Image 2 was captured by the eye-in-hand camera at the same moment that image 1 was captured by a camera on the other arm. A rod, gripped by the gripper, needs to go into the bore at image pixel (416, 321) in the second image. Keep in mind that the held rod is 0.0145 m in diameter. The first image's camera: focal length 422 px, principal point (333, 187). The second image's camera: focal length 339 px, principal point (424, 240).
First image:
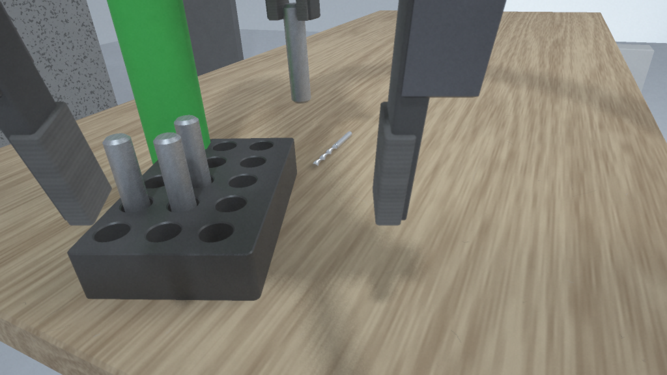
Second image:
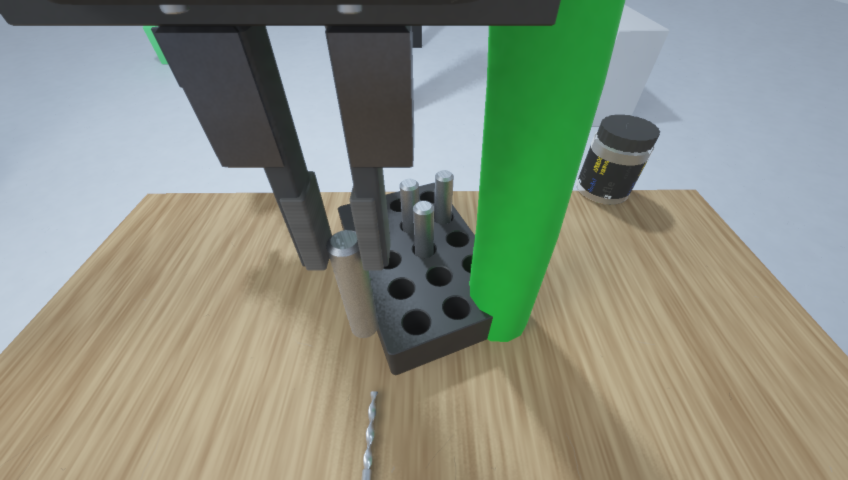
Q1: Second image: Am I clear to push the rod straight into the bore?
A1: No. Move the rod 29.8 mm to the right and 16.3 mm away from the viewer. Then guide it straight in.
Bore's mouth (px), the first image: (261, 145)
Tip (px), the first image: (301, 101)
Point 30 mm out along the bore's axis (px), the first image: (256, 107)
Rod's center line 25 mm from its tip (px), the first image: (298, 67)
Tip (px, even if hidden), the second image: (365, 327)
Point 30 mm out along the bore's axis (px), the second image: (415, 294)
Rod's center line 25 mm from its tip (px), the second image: (358, 301)
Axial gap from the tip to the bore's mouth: 30.6 mm
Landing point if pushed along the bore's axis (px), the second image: (372, 353)
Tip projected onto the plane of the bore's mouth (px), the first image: (304, 139)
